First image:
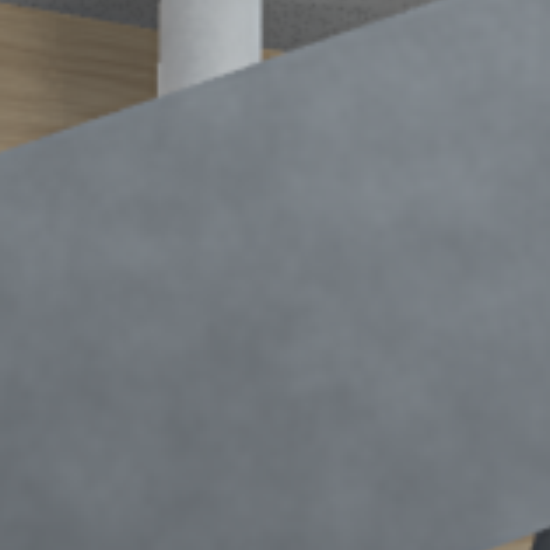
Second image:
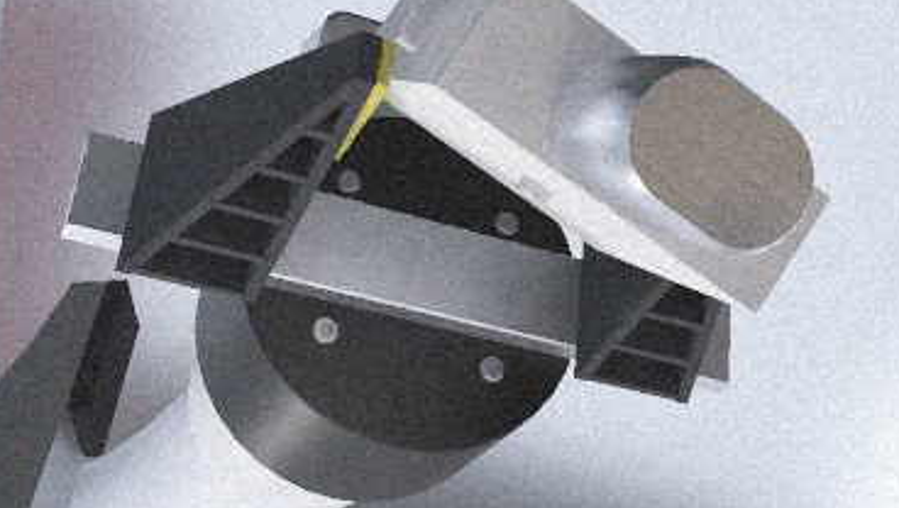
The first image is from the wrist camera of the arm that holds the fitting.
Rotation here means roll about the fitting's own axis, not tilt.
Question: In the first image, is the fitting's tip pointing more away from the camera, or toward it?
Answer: Away
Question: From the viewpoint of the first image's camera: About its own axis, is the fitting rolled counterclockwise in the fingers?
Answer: Yes
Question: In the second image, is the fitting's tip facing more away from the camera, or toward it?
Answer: Toward
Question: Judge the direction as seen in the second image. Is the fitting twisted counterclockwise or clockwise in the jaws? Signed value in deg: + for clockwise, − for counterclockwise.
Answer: 19.1
